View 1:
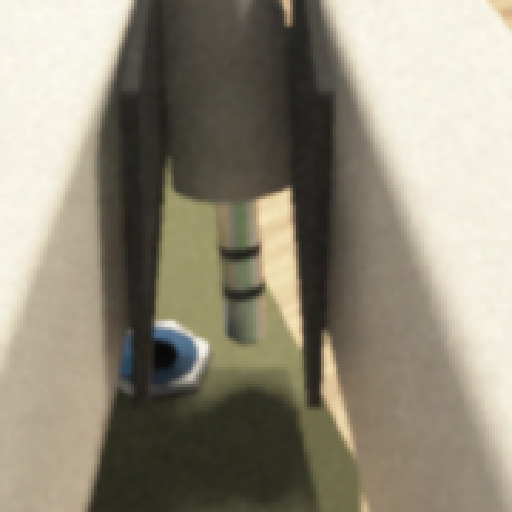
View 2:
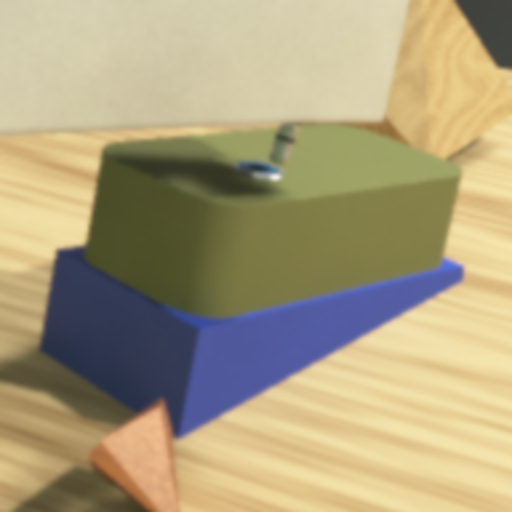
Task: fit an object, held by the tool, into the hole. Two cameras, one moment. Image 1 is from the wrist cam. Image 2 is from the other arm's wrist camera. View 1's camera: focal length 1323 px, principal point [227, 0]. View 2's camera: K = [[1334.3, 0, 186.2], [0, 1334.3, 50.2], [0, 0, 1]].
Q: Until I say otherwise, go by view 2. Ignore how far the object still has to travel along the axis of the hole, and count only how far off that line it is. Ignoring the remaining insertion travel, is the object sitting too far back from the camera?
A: No.
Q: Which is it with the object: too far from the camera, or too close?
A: Too close to the camera, 7.5 mm.
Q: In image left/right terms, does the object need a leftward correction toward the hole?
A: Yes
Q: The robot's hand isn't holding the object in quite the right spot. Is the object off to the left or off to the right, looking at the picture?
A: It's off to the right.
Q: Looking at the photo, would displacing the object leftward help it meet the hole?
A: Yes
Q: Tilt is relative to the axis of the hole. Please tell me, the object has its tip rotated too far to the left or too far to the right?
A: Too far to the left.
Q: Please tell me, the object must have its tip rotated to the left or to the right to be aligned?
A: To the right.
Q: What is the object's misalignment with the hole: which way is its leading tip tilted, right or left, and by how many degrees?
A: Left, 7.1 degrees
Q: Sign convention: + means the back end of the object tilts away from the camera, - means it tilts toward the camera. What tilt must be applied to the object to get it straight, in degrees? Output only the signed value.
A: -10.7
